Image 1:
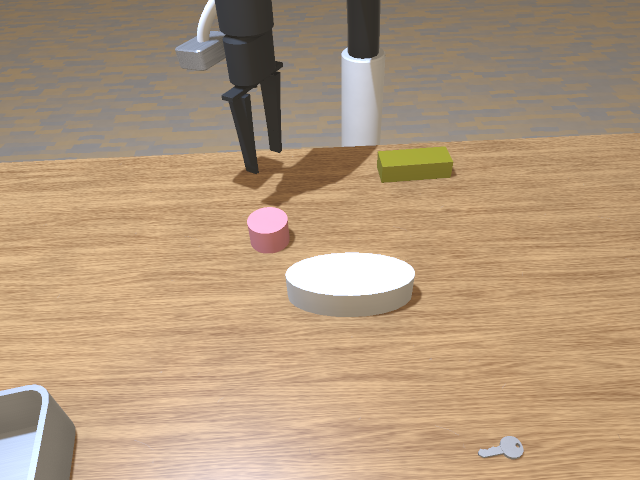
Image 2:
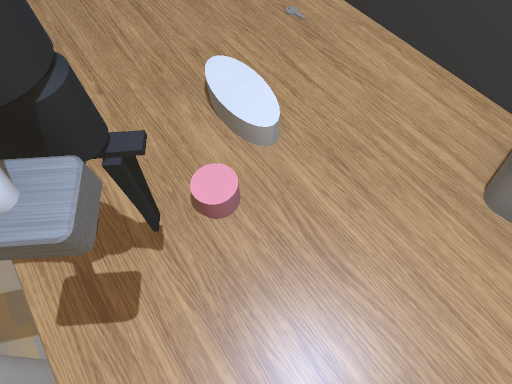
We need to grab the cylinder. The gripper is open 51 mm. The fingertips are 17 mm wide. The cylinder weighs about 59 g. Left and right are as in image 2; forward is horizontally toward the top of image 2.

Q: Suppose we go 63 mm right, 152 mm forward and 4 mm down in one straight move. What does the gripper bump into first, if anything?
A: Nothing
